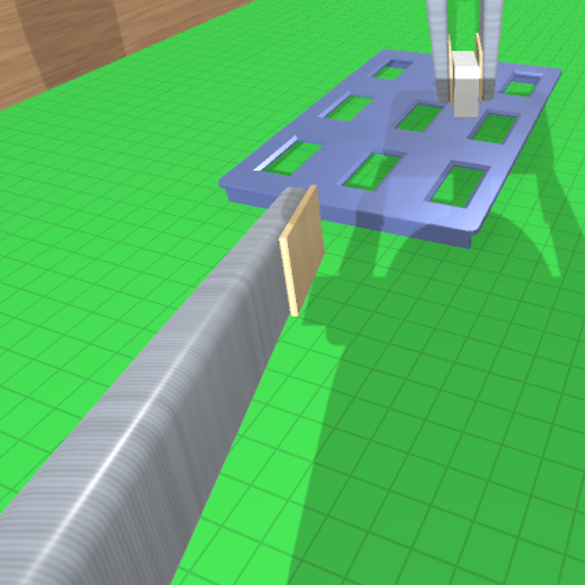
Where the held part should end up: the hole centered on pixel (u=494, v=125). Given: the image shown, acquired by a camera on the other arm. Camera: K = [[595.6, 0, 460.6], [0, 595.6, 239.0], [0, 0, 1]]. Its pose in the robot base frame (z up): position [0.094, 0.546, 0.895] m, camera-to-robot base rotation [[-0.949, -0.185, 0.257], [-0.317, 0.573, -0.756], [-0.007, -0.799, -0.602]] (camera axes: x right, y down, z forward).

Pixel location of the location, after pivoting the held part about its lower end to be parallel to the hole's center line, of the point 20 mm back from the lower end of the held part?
(463, 65)
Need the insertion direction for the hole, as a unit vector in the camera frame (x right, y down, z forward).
[0.01, 0.80, 0.60]
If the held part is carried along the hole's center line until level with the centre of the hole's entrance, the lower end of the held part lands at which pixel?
(463, 144)
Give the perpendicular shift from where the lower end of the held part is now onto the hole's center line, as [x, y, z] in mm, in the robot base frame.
[-8.7, -24.3, 0.0]
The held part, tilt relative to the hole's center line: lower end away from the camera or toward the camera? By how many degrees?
Toward, 5 degrees
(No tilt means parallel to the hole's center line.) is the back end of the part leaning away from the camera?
yes
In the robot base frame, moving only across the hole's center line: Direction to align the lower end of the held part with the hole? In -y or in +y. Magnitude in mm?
-y, 24 mm
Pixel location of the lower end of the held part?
(463, 107)
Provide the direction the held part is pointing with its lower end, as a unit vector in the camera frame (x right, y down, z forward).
[-0.02, 0.85, 0.53]
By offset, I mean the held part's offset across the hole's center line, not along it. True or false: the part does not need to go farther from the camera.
False
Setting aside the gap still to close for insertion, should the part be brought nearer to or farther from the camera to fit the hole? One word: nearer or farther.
farther
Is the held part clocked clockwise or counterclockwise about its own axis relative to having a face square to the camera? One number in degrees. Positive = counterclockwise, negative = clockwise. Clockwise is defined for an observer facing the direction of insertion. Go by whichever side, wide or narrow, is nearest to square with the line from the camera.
5
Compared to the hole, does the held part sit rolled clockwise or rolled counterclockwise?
Counterclockwise
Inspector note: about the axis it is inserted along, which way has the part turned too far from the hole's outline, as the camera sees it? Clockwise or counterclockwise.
counterclockwise
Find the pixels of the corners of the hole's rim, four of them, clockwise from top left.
(489, 110), (517, 114), (501, 142), (470, 137)
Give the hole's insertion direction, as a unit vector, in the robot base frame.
[0.00, 0.00, -1.00]
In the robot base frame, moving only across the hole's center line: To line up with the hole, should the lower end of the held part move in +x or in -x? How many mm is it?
-x, 9 mm
